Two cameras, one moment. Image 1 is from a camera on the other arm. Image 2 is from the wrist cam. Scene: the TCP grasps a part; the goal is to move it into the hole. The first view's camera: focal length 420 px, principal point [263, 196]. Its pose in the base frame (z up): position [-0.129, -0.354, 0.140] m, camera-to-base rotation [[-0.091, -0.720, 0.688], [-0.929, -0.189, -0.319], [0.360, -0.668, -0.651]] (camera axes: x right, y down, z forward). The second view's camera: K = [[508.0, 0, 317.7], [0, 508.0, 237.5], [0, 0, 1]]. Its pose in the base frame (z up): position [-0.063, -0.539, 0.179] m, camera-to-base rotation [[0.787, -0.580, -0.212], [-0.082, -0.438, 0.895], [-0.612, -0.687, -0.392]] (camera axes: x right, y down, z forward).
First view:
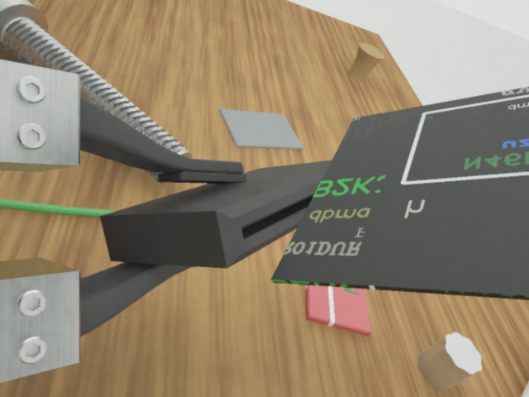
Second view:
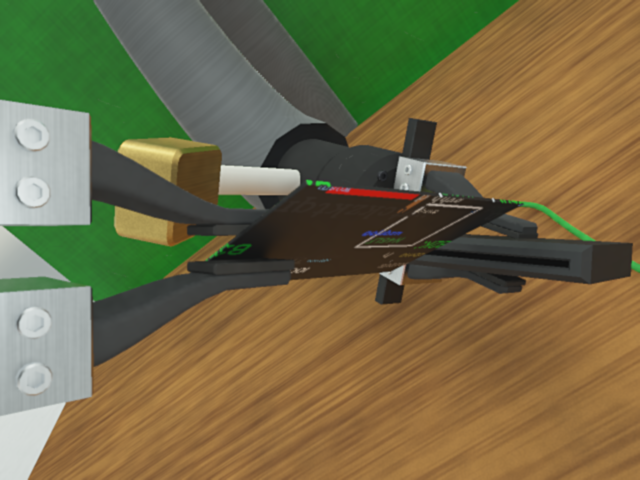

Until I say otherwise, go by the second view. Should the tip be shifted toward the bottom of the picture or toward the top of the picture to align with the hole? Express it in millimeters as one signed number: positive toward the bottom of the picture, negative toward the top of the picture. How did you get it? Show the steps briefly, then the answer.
Tip at [450, 240], hole at [479, 256]
Gap along the axis ≈ 6.5 mm
Pushed straight in, it lands at [460, 240]
Its miss has a component of 17.3 px toward the top of the picture
Scale that way ≈ 3.03 px/mm
Offset = 17.3 / 3.03 = 5.7 mm
Answer: 5.7
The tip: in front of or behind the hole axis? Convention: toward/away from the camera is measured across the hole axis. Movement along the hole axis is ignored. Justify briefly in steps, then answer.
The second view: tip at [450, 240], hole at [479, 256]
The first view: tip at [319, 184], hole at [312, 200]
Let g be the gap along the axis, d the offset away from the second view's camera, and s the offset downward in the second view
s ≈ -5.7 mm
In the second view it looks 8.8 mm out along the axis: 0.49 g + 0.87 d + 0.03 s = 8.8
In the first view it looks 1.7 mm out along the axis: 0.87 g - 0.46 d + 0.15 s = 1.7
Solving: g = 6.5 mm, d = 6.7 mm
Answer: behind
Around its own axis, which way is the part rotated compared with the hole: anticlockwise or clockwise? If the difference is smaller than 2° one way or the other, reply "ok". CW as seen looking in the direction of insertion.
anticlockwise
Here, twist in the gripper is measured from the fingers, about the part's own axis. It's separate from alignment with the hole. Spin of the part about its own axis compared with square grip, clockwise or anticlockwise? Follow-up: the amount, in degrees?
25° anticlockwise
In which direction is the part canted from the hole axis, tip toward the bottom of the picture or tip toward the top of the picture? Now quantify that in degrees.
0°
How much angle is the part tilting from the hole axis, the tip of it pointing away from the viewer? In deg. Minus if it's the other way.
1
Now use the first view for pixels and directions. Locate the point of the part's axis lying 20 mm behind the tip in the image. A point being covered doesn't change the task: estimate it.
[413, 176]
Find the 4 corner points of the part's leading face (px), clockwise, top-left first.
[351, 120], [352, 123], [274, 276], [272, 273]
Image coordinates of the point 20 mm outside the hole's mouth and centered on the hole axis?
[394, 196]
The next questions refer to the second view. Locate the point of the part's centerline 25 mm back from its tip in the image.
[403, 241]
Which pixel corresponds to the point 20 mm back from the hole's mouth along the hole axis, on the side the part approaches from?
[445, 259]
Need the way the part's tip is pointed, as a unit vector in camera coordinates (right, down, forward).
[0.72, -0.01, 0.69]
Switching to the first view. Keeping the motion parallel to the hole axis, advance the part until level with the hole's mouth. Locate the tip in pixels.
[294, 186]
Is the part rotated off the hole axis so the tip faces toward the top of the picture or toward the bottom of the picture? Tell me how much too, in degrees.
0°
